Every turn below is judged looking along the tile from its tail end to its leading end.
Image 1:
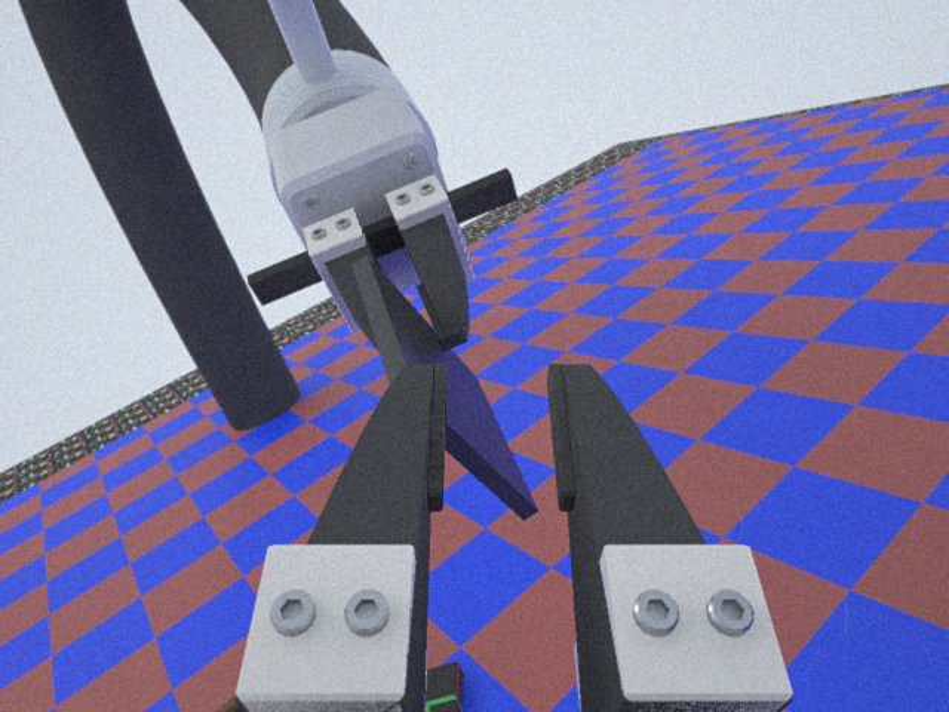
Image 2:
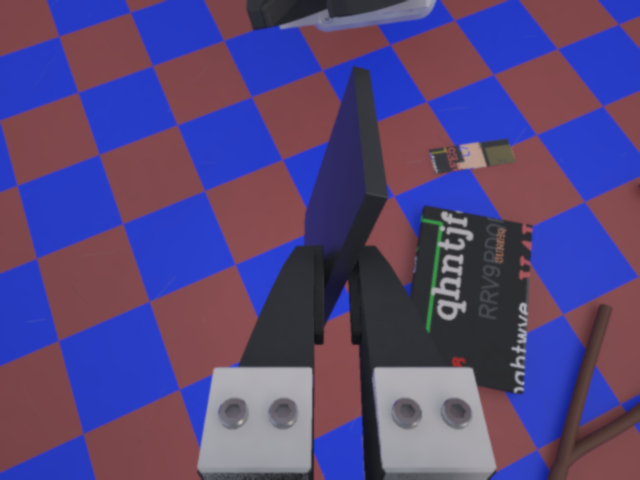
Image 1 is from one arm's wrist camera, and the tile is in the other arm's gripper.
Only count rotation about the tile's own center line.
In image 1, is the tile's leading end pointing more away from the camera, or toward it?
Toward
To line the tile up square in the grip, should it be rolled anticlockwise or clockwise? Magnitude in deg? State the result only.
Anticlockwise, 14°
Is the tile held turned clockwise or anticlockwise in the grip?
Clockwise
